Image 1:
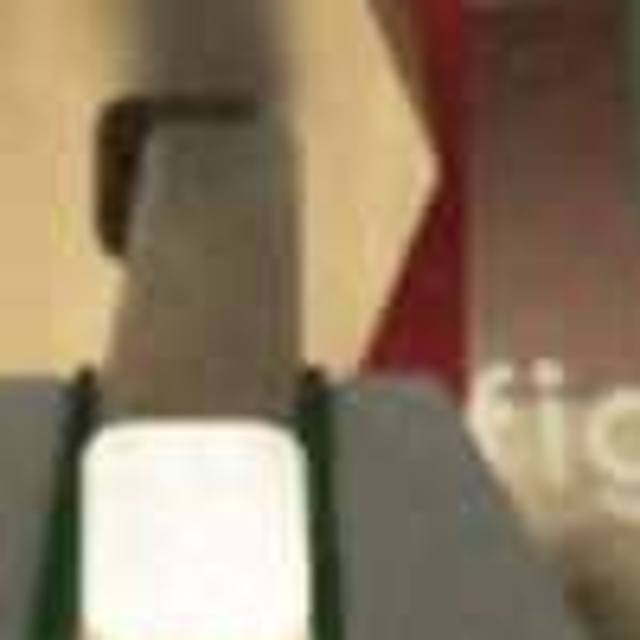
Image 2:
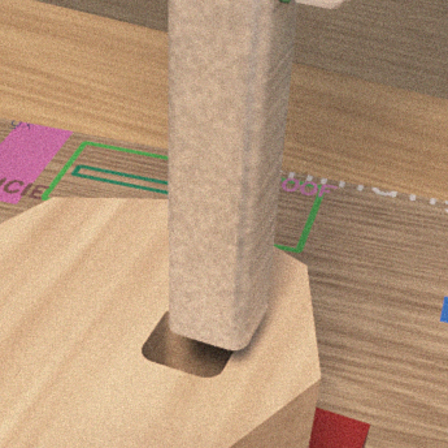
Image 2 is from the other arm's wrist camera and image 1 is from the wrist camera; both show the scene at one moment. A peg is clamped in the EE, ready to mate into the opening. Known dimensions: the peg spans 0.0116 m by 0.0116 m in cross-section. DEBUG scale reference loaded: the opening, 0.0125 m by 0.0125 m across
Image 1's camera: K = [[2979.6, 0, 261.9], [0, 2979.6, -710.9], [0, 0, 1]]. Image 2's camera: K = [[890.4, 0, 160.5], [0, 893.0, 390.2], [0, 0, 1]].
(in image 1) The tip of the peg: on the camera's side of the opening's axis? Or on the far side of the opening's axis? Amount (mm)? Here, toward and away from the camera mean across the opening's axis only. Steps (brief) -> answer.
Image 1: tip at (225, 201), opening at (178, 179)
Image 2: tip at (218, 315), opening at (192, 341)
Let g be the gap along the axis, d the offset away from image 1's camera, and s the offset to the right in image 1
s ≈ 3.6 mm
In image 1 it looks 1.1 mm out along the axis: 0.29 g + 0.96 d - 0.03 s = 1.1
In image 2 it looks 3.7 mm out along the axis: 0.73 g - 0.61 d - 0.31 s = 3.7
Solving: g = 6.1 mm, d = -0.6 mm
Answer: camera's side, 0.6 mm

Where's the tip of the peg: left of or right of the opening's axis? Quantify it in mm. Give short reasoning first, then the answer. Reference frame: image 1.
Tip at (225, 201), opening at (178, 179)
Gap along the axis ≈ 6.1 mm
Pushed straight in, it lands at (227, 176)
Its miss has a component of 48.7 px right
Scale that way ≈ 13.44 px/mm
Offset = 48.7 / 13.44 = 3.6 mm
Answer: right, 3.6 mm

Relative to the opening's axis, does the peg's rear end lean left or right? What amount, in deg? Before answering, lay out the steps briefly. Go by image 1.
Tip at (225, 201)
50 mm back along its center line: (200, 475)
If it were straight, that would be at (207, 476)
The difference has a component of 7.6 px left
At about 17.99 px/mm, that's 7.6 / 17.99 = 0.4 mm
Its rear end leans asin(0.4 / 50) = 0° that way
Answer: 0°

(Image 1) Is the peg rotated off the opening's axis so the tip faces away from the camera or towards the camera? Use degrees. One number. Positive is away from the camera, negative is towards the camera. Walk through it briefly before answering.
If it were straight, the peg would be seen about 17° from end-on
It's seen about 17° from end-on
Its rear end leans 17 - 17 = 0°
Answer: 0
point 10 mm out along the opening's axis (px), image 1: (173, 221)
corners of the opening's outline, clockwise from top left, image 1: (93, 95), (261, 95), (262, 264), (94, 264)
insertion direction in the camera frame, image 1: [0.01, 0.00, 1.00]
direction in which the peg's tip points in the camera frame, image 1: [0.02, 0.00, 1.00]
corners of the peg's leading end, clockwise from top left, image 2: (196, 281), (271, 302), (242, 353), (163, 330)
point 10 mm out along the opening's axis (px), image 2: (194, 288)
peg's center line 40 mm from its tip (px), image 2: (232, 35)
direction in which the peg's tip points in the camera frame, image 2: [0.01, 0.69, 0.72]
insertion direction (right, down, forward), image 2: [0.00, 0.69, 0.72]
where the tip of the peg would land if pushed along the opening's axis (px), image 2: (216, 347)
